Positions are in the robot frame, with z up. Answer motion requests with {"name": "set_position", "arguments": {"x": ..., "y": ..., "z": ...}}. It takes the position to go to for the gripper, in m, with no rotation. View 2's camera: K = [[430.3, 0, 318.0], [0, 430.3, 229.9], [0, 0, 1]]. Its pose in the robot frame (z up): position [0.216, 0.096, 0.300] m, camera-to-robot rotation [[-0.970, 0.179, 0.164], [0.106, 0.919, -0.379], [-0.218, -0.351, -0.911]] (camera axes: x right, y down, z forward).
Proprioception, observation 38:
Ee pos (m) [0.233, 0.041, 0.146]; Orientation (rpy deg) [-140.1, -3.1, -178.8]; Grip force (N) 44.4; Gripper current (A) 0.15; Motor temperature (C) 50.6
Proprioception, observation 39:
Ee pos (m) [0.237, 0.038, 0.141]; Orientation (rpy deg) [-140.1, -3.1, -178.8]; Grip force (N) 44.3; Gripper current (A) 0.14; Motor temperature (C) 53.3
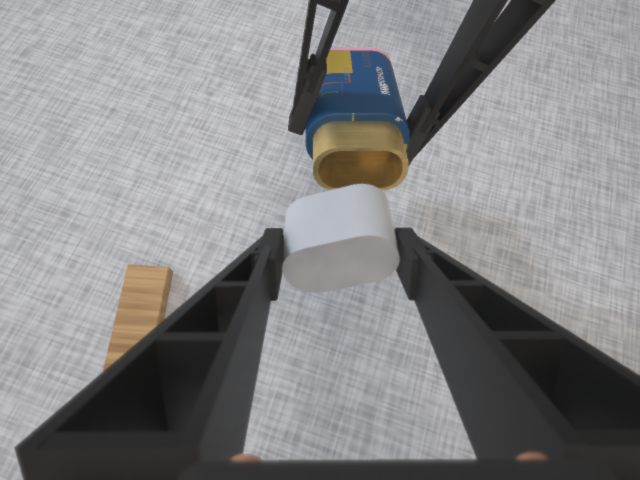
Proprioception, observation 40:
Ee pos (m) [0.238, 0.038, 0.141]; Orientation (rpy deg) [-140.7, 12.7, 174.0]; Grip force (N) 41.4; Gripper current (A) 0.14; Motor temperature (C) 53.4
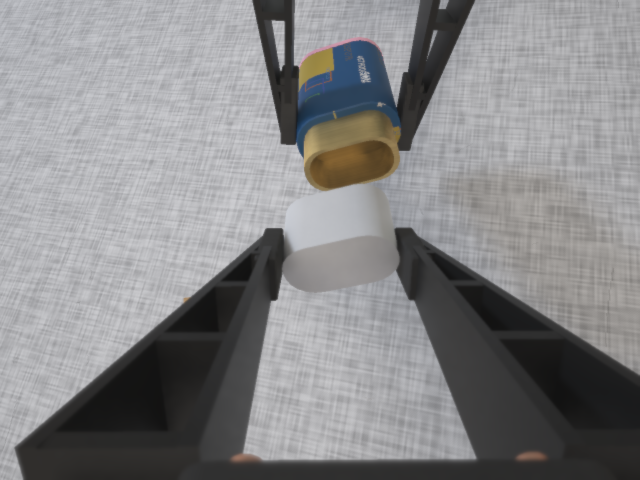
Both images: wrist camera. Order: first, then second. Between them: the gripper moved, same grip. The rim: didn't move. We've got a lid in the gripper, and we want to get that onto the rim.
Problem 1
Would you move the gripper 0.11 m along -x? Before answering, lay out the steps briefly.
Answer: Now at [0.238, 0.038, 0.141]
Move by [-0.110, 0.000, 0.000]
x: 0.238 - 0.110 = 0.128
y: 0.038 + 0.000 = 0.038
z: 0.141 + 0.000 = 0.141
=> {"name": "set_position", "arguments": {"x": 0.128, "y": 0.038, "z": 0.141}}
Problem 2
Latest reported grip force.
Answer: 41.4 N
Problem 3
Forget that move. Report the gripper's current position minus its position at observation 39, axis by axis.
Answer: [0.001, 0.000, 0.000]
